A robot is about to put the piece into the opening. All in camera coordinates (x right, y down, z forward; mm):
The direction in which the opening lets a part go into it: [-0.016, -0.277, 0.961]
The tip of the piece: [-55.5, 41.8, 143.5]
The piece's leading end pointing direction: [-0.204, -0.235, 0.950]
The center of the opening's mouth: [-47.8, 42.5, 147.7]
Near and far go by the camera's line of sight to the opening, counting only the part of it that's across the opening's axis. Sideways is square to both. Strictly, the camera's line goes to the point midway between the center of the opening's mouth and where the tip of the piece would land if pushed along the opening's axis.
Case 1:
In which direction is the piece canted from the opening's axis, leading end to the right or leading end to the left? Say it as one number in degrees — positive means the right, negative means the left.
-8
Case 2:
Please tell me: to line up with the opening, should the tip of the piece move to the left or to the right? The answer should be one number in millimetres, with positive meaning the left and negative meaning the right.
-7.6
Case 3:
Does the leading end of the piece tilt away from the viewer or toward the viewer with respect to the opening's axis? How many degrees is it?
away, 8 degrees
